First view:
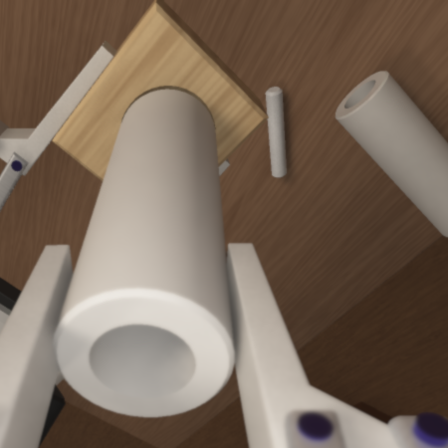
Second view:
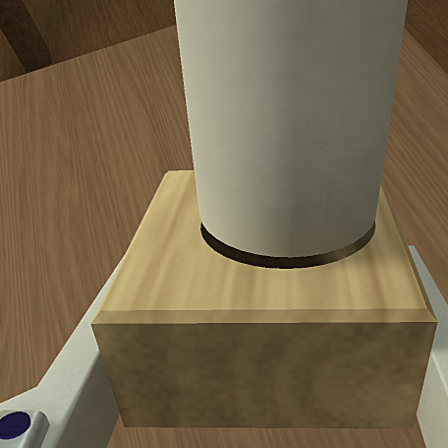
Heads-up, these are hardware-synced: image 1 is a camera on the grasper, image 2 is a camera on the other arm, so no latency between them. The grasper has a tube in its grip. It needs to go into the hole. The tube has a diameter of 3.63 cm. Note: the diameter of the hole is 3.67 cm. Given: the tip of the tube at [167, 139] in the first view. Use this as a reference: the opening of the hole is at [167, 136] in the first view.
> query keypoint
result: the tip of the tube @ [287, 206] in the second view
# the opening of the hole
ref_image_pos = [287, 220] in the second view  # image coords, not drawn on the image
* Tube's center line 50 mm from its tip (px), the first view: [160, 204]
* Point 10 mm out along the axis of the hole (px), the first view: [166, 145]
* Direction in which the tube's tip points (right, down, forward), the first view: [0.08, -0.64, 0.77]
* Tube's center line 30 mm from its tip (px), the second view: [289, 47]
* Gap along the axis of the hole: 3.4 mm
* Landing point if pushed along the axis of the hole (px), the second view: [287, 220]
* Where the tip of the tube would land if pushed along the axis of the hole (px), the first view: [167, 136]

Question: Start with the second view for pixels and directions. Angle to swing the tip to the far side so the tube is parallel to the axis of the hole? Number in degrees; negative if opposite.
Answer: -3

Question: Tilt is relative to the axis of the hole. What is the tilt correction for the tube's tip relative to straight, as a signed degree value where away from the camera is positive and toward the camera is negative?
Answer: -3°

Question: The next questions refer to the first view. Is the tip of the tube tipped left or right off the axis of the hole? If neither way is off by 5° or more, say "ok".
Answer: ok

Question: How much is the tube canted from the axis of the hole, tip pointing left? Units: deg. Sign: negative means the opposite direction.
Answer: -1

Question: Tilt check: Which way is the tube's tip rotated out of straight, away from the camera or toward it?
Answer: The tip is rotated 3° toward the camera.

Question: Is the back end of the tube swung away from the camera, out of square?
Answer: Yes
